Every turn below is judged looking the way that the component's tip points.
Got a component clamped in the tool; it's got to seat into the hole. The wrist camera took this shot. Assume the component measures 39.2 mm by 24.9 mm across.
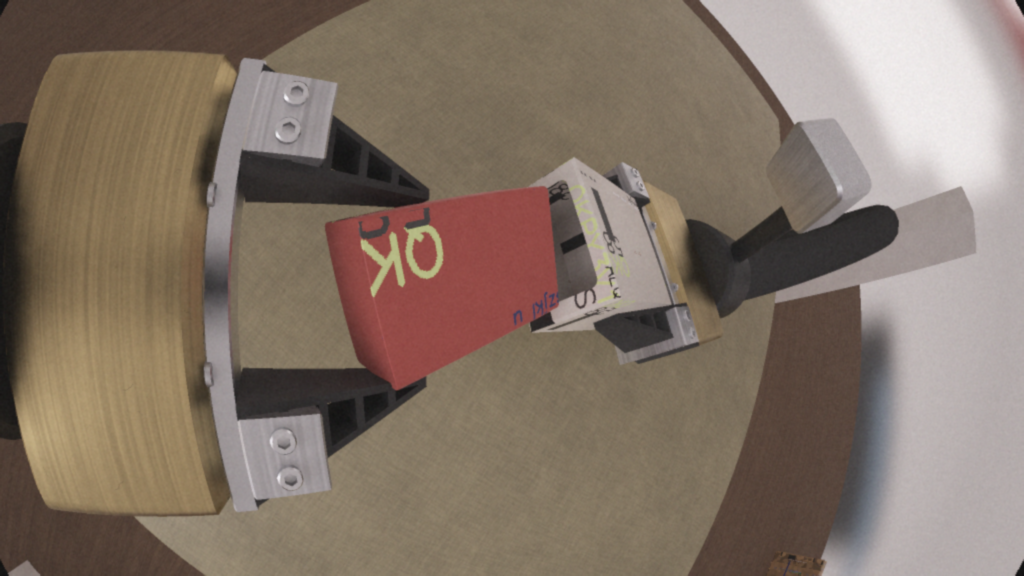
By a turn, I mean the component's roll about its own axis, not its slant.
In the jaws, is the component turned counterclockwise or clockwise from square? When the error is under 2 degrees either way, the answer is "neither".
clockwise
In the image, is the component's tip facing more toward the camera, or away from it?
away
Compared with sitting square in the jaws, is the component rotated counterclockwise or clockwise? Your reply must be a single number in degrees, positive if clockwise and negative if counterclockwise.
7
